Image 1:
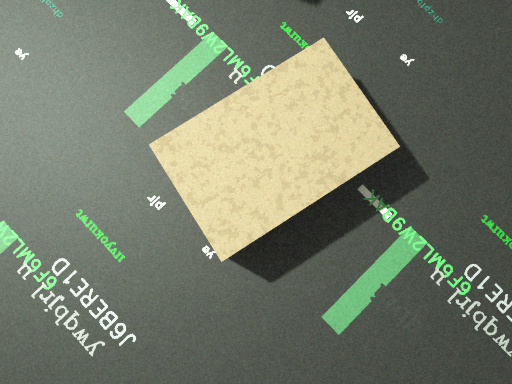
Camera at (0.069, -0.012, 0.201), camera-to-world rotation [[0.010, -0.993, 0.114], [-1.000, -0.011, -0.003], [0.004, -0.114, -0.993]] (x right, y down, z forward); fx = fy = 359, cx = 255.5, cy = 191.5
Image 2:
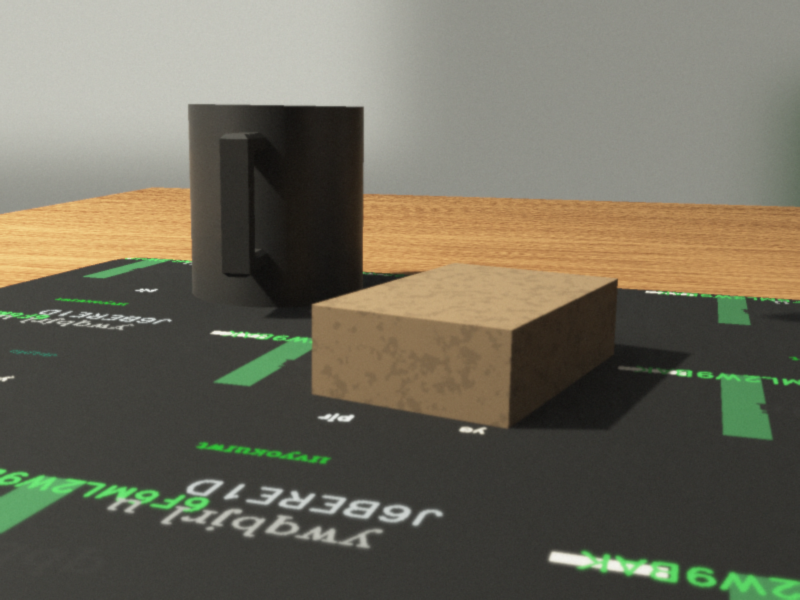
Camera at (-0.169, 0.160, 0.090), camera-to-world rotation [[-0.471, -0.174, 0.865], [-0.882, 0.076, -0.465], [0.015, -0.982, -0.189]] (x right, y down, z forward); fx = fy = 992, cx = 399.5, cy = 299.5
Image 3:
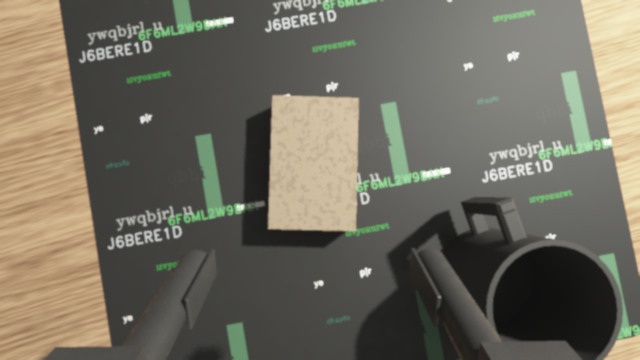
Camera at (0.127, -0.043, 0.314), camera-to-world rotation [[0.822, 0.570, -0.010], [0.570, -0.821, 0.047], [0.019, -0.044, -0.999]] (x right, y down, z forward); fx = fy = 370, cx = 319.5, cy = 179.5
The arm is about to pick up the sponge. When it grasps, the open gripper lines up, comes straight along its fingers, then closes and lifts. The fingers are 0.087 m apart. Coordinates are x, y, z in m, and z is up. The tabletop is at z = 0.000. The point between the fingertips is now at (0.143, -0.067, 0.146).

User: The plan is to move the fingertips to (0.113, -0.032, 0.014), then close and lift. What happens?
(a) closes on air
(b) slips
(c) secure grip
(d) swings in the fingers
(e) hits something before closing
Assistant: c

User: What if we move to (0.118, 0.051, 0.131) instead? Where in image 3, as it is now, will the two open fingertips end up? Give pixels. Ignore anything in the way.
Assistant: (319, 33) and (490, 34)

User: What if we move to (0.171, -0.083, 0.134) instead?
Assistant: (250, 317) and (432, 315)

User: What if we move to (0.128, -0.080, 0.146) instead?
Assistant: (169, 266) and (364, 265)

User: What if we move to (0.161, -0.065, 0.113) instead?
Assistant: (261, 267) and (422, 266)
